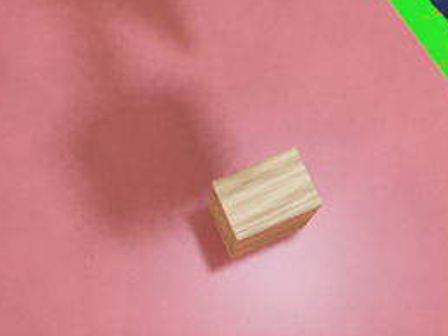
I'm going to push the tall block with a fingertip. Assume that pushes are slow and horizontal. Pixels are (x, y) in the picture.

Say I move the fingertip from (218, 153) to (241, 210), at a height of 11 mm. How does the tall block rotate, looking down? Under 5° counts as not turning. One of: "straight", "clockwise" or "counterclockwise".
counterclockwise

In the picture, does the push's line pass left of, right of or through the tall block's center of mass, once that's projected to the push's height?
Left of it

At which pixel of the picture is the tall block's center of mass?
(261, 206)

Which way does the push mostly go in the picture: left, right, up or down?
down
